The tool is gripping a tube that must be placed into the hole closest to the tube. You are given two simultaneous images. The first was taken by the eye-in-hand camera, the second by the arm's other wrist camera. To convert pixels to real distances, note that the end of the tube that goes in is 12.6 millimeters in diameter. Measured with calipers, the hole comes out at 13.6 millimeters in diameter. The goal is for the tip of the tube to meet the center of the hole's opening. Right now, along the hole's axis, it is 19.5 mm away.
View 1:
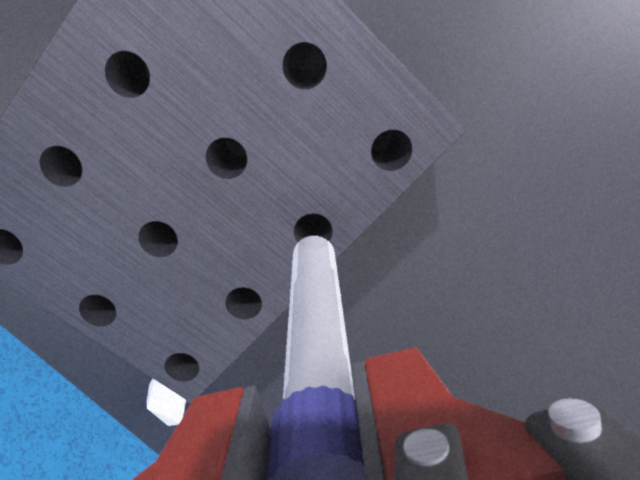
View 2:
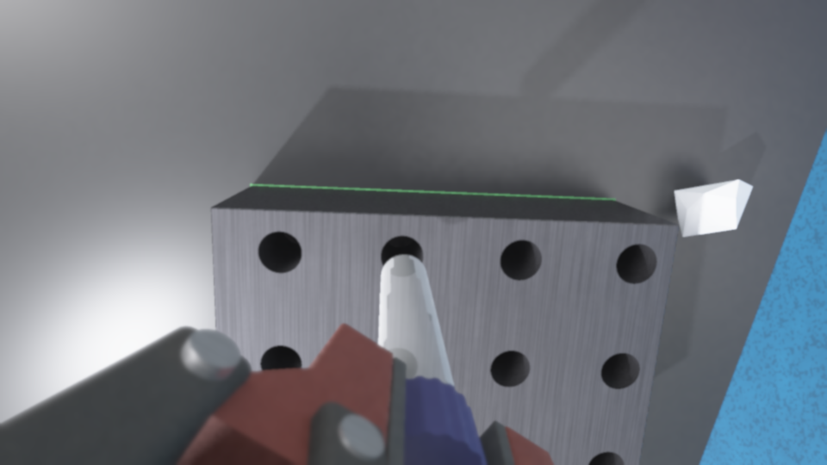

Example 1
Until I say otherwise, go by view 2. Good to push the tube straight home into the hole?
Yes. It's lined up and straight, so guide it straight in.
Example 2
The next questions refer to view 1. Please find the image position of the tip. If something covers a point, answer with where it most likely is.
[313, 253]
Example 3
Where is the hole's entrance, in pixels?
[313, 231]
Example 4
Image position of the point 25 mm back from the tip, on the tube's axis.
[315, 292]
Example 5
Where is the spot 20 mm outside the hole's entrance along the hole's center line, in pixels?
[313, 254]
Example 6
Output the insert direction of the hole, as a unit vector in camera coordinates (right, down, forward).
[-0.02, -0.37, 0.93]
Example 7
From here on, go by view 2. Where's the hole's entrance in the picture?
[402, 256]
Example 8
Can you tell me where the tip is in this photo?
[403, 275]
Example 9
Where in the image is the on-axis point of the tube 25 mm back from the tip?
[407, 309]
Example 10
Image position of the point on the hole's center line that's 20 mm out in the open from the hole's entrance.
[404, 276]
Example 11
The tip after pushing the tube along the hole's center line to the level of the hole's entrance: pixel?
[402, 256]
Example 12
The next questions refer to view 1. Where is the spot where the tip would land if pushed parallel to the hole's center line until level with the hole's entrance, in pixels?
[313, 231]
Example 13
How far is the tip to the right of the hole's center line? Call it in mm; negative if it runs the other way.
0.0
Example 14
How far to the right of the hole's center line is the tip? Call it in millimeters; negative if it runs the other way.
0.0
